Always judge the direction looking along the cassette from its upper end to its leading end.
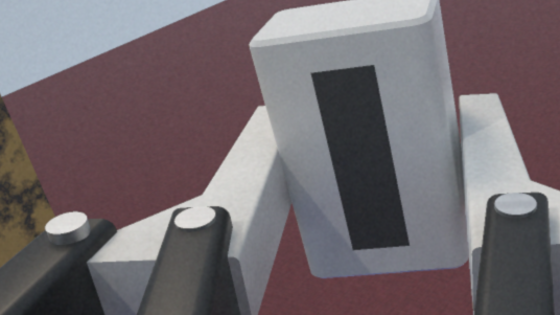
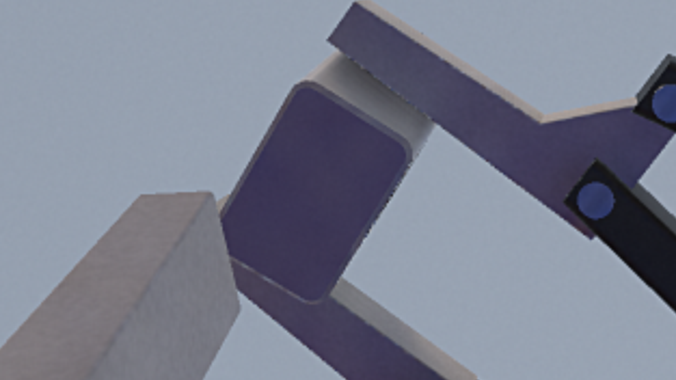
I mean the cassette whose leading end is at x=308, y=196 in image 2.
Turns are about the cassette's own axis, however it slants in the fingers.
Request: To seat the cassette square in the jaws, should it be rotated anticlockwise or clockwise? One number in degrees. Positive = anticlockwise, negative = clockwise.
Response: 5
